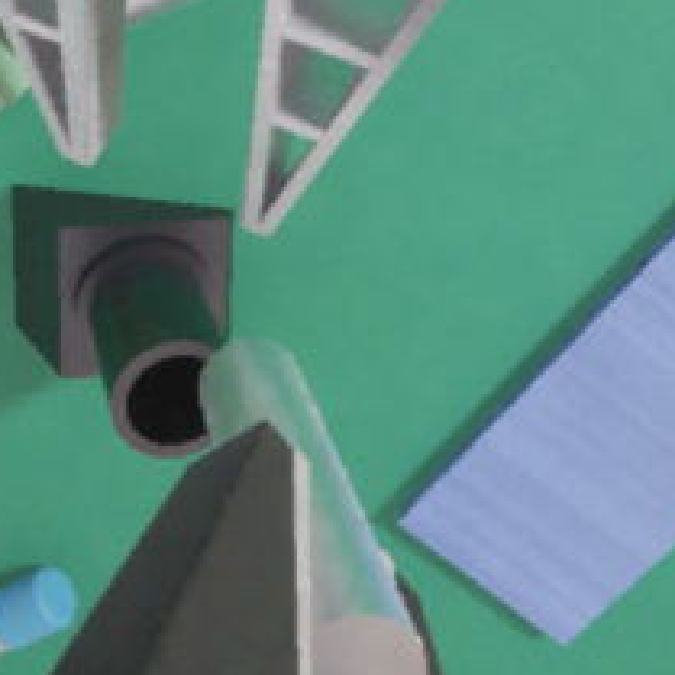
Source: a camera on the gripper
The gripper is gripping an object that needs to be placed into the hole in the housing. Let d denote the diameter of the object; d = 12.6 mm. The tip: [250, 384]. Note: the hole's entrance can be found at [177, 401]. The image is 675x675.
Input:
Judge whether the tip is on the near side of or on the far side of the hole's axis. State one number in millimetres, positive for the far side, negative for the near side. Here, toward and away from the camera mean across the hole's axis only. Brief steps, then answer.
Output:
Tip at [250, 384], hole at [177, 401]
Gap along the axis ≈ 9.1 mm
Pushed straight in, it lands at [234, 348]
Its miss has a component of 27.7 px to the near side
Scale that way ≈ 6.59 px/mm
Offset = 27.7 / 6.59 = 4.2 mm
Final answer: -4.2

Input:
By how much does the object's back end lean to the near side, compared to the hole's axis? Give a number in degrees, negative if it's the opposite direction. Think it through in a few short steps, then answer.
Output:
If it were straight, the object would be seen about 33° from end-on
It's seen about 27° from end-on
Its back end leans 33 - 27 = 6° to the near side, so its tip points to the far side
Final answer: 6

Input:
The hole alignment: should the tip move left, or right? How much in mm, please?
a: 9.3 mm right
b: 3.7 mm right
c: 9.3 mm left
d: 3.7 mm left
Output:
c
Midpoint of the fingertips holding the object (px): [306, 525]
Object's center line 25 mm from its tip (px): [286, 488]
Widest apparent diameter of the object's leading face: 102 px
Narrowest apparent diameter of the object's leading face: 91 px
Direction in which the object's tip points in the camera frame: [-0.20, -0.25, 0.95]
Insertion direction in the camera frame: [-0.26, -0.33, 0.91]
